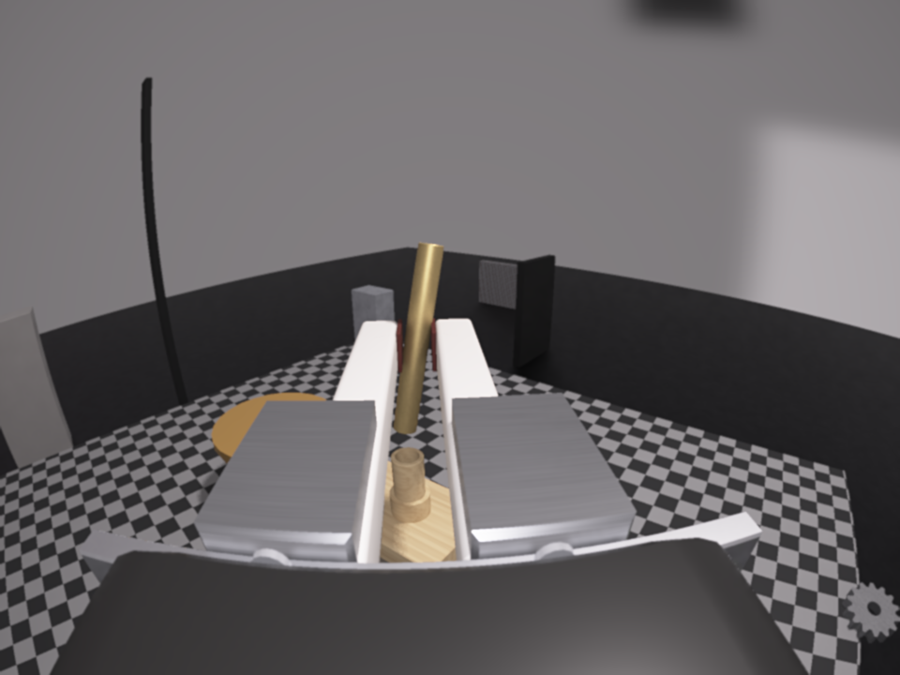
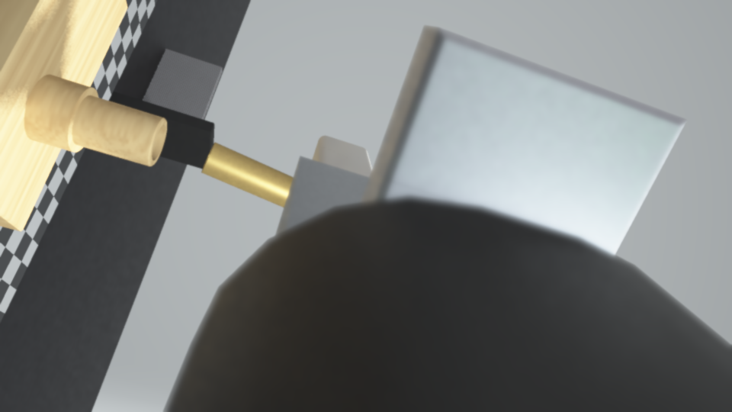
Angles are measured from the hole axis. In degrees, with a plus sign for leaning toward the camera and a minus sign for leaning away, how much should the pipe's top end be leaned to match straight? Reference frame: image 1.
+6°
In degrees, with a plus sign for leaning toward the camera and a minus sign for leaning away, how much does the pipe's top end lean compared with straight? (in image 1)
-6°
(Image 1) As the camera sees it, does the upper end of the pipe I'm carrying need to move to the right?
No
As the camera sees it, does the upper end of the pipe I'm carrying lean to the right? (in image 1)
Yes
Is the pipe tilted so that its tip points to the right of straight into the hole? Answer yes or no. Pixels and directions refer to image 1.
no
